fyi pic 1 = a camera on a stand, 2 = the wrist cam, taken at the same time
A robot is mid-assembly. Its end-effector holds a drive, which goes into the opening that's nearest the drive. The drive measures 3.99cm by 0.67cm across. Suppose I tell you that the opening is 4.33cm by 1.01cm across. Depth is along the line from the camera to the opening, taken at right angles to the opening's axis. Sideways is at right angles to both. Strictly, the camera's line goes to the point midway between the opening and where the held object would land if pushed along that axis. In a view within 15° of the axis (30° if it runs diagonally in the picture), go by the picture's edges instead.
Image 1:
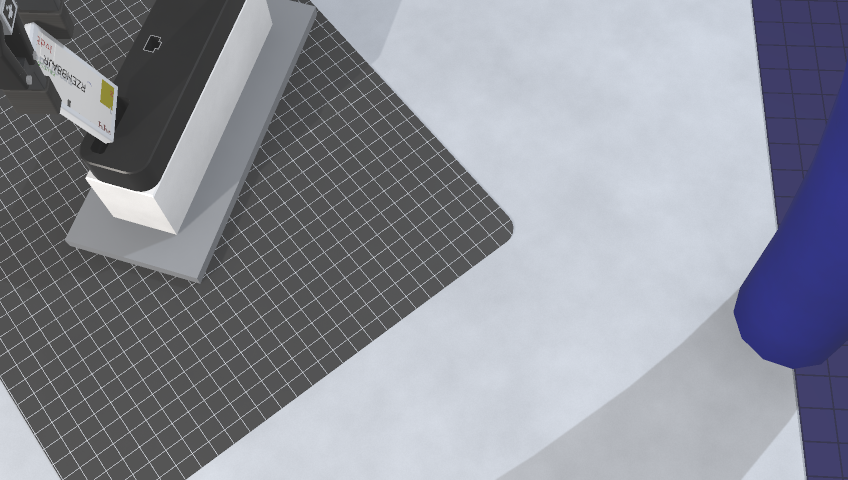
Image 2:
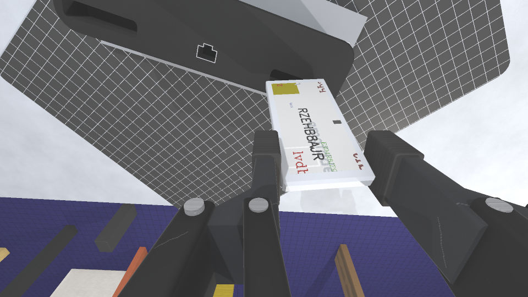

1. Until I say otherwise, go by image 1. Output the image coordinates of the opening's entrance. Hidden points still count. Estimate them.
(110, 124)
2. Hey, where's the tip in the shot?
(112, 115)
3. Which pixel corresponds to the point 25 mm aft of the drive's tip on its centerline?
(88, 98)
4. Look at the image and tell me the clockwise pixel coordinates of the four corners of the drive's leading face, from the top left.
(111, 89), (117, 88), (113, 141), (107, 142)
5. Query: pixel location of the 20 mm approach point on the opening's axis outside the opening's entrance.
(99, 108)
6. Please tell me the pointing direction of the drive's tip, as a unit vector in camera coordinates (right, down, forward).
[0.30, 0.30, 0.90]
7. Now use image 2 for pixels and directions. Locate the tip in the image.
(294, 83)
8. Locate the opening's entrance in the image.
(298, 85)
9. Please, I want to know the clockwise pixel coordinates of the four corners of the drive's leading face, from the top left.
(267, 81), (321, 79), (320, 85), (267, 87)
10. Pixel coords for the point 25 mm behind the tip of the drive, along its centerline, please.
(301, 104)
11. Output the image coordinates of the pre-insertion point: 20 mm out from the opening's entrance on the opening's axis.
(302, 93)
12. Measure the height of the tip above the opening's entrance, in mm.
5
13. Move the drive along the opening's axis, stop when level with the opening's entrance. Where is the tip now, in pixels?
(293, 81)
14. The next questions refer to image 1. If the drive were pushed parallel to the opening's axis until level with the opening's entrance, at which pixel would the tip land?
(114, 119)
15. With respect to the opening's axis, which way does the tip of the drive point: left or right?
Right
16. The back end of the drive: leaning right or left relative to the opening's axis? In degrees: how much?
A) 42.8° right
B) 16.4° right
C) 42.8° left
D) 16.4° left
D
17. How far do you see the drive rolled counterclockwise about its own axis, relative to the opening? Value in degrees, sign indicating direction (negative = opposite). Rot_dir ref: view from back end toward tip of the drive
18.2
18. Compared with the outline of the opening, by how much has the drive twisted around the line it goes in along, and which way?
Anticlockwise, 18.2°.
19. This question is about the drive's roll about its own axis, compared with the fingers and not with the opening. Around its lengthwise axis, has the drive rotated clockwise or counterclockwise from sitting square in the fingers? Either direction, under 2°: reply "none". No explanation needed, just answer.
none
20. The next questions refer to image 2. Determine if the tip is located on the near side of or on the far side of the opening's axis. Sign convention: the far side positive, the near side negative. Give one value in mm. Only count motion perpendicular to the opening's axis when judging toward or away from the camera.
-4
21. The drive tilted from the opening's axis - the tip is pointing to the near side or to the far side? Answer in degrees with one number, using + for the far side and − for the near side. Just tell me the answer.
-16.7
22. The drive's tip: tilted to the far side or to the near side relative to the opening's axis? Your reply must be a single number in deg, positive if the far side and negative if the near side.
-16.7
